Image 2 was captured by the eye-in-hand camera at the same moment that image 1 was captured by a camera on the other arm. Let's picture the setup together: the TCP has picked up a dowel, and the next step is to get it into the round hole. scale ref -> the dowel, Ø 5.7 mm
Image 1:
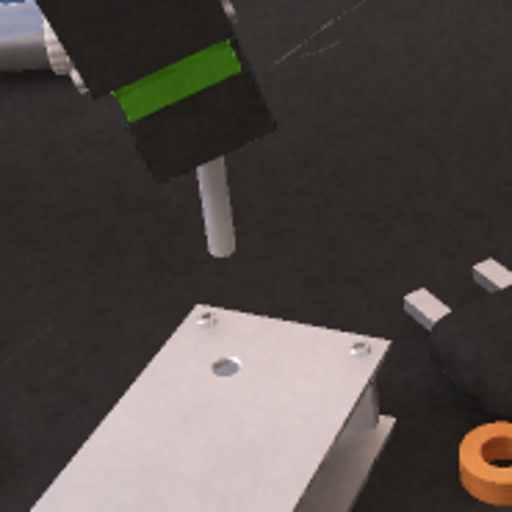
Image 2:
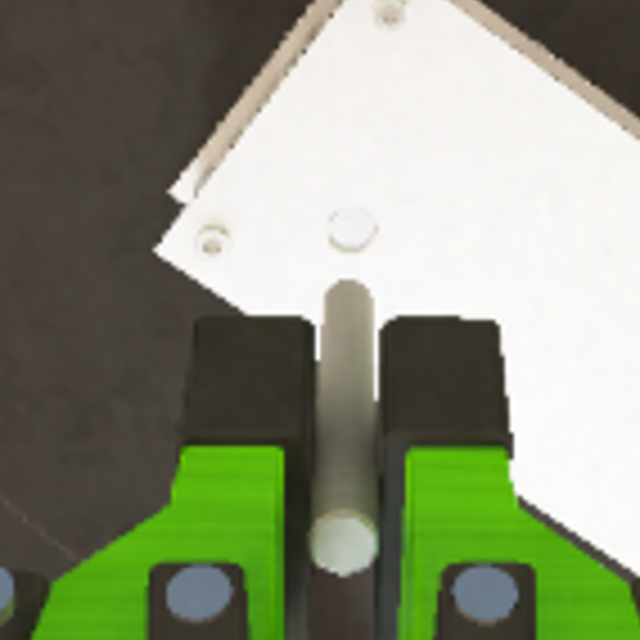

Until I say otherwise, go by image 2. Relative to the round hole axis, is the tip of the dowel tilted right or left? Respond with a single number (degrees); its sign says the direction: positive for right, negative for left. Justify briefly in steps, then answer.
Tip at (348, 301)
30 mm back along its center line: (345, 432)
If it were straight, that would be at (357, 432)
The difference has a component of 11.7 px left
At about 10.83 px/mm, that's 11.7 / 10.83 = 1.1 mm
Its rear end leans asin(1.1 / 30) = 2° that way, so its tip points right
Answer: 2

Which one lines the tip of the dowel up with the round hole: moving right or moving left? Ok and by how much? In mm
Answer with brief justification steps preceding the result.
Tip at (348, 301), round hole at (351, 230)
Gap along the axis ≈ 29.6 mm
Pushed straight in, it lands at (341, 209)
Its miss has a component of 8.5 px left
Scale that way ≈ 7.61 px/mm
Offset = 8.5 / 7.61 = 1.1 mm
Answer: right, 1.1 mm
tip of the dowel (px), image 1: (222, 250)
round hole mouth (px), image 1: (226, 366)
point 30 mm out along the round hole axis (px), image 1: (210, 255)
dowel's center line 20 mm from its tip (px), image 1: (211, 168)
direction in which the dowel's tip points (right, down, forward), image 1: [0.08, 0.89, 0.45]
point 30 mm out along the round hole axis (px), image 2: (360, 326)
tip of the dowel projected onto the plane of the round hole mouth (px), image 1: (238, 360)

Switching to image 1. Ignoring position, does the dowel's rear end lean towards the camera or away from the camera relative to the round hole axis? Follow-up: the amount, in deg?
away, 2°
